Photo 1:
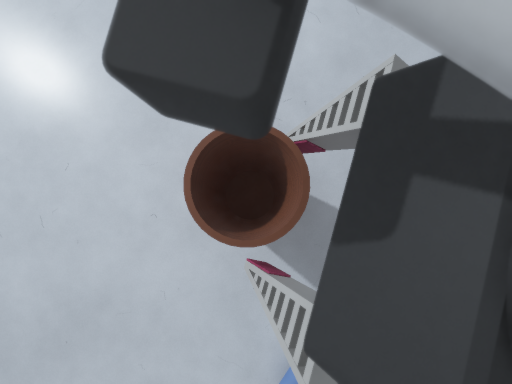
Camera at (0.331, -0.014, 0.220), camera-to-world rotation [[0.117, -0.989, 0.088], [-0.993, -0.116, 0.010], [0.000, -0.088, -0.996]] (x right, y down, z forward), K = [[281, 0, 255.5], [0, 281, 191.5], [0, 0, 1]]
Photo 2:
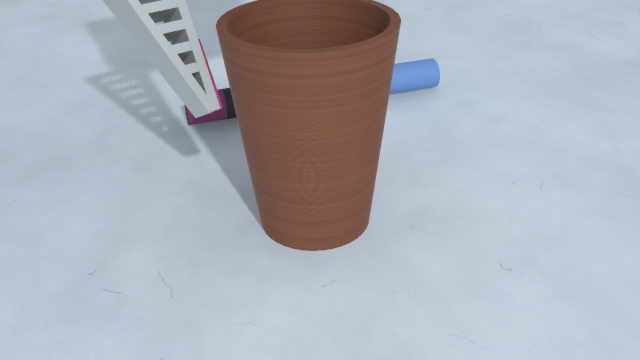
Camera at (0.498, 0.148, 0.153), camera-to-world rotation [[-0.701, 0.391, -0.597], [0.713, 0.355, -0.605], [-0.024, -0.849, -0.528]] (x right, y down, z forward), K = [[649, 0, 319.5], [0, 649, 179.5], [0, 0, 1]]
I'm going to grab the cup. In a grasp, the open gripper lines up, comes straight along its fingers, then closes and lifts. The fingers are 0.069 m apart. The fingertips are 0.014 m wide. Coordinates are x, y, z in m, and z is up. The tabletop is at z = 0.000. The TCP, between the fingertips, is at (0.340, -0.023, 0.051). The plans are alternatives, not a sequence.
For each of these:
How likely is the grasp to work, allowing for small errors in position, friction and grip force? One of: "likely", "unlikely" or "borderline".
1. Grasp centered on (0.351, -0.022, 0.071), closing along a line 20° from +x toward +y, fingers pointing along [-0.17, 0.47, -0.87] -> borderline
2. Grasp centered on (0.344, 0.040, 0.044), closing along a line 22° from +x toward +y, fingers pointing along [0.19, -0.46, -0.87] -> unlikely
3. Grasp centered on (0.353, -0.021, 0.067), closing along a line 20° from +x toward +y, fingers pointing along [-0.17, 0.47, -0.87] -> likely
